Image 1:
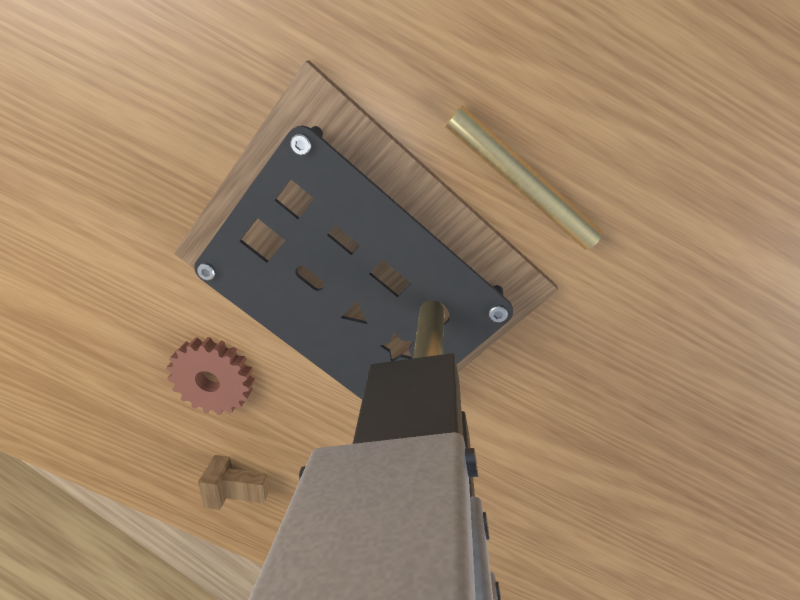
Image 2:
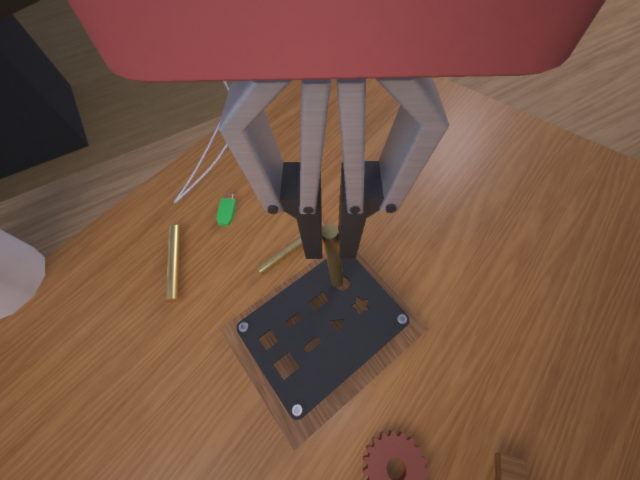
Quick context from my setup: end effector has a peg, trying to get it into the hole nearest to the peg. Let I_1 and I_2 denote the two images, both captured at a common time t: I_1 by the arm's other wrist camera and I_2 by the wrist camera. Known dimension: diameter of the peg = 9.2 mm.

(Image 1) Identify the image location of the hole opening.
(434, 315)
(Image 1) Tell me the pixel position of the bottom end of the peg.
(431, 311)
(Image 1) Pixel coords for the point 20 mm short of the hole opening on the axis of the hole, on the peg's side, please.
(430, 344)
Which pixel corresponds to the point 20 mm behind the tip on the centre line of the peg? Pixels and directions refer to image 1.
(429, 336)
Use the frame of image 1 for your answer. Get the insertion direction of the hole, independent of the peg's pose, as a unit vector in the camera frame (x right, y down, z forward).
[0.13, -0.48, 0.87]
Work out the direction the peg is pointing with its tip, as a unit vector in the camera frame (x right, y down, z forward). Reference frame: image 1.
[0.09, -0.39, 0.92]
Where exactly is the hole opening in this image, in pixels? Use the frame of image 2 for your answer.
(342, 283)
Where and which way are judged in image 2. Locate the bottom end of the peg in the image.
(337, 281)
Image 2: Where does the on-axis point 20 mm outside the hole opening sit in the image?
(343, 273)
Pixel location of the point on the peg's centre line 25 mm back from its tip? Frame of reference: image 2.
(335, 266)
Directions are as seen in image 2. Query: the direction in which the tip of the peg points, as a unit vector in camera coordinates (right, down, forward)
[0.11, 0.52, 0.85]
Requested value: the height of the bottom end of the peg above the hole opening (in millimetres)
3.6
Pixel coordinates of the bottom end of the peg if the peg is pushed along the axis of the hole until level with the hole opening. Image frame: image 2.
(337, 283)
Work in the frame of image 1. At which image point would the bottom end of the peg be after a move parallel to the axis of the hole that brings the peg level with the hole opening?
(432, 307)
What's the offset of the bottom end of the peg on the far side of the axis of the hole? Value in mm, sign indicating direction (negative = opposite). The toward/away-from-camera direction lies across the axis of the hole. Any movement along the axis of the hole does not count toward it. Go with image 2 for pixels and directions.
-0.5
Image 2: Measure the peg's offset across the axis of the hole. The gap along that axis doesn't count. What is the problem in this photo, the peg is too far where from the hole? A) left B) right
A
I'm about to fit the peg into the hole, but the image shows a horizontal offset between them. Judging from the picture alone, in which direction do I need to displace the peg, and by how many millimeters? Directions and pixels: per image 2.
Right, 3.7 mm.
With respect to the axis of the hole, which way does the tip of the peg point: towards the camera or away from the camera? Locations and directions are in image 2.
Towards
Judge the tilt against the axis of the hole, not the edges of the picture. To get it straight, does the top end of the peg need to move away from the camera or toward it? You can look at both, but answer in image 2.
Toward
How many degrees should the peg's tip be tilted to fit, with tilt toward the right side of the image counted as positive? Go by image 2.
-5.5°
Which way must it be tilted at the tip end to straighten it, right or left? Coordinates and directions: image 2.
left
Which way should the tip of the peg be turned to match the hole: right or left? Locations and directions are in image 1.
Right
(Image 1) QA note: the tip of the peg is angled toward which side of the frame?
Left
